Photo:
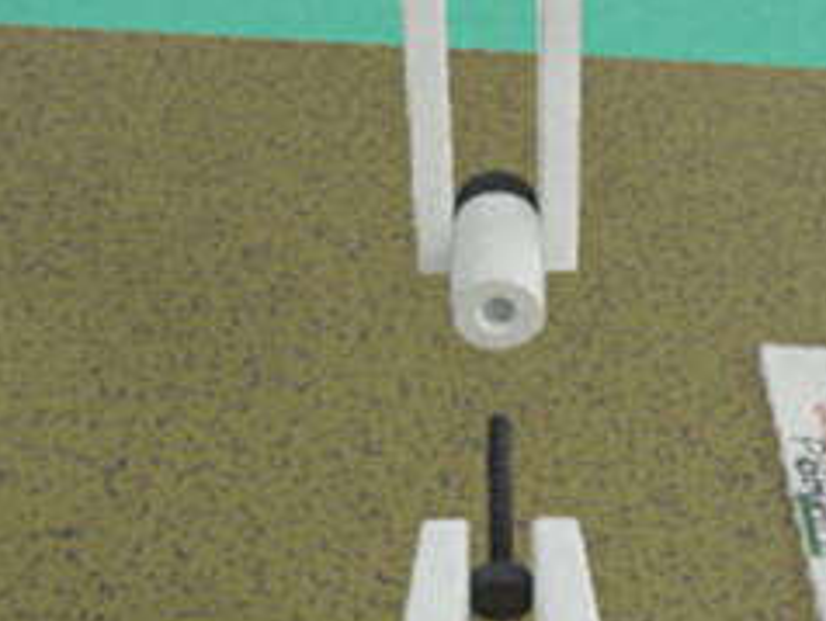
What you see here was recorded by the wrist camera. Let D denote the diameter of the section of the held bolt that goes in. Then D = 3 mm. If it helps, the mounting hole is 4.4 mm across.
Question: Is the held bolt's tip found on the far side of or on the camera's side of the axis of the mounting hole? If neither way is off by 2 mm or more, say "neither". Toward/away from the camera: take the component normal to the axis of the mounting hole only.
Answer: neither

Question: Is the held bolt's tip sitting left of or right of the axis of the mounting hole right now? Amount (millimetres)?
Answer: 0 mm

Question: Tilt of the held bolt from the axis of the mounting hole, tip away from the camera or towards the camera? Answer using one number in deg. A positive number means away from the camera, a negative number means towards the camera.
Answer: 0

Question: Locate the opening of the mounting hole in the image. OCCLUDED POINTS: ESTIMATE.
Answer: (497, 315)

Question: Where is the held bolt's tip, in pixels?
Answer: (499, 421)

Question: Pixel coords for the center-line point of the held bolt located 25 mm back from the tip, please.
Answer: (500, 583)

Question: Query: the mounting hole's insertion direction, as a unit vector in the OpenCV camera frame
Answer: [-0.03, -0.73, 0.68]

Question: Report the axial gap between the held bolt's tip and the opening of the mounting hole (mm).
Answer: 20 mm

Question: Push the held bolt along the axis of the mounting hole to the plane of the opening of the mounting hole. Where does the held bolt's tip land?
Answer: (497, 315)

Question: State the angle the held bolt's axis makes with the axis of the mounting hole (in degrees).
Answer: 0°
